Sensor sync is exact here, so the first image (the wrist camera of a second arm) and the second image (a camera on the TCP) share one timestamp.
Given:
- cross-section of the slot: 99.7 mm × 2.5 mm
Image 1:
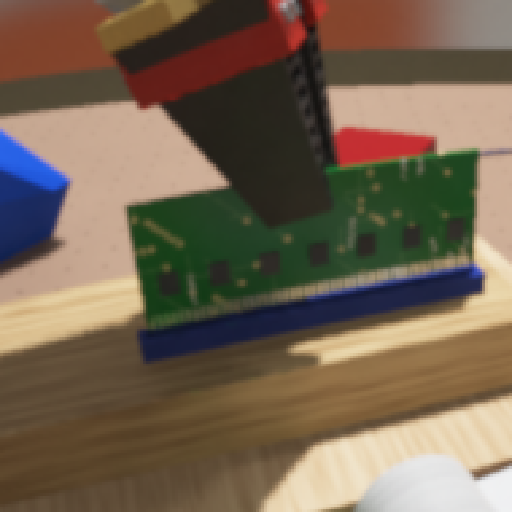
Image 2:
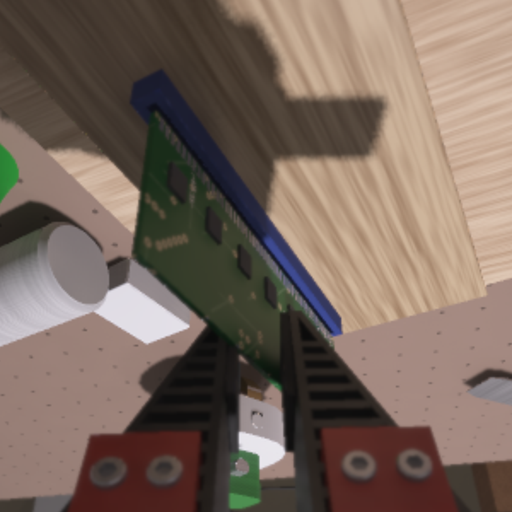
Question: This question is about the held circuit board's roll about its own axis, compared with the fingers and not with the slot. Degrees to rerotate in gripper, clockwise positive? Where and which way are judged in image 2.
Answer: +26°
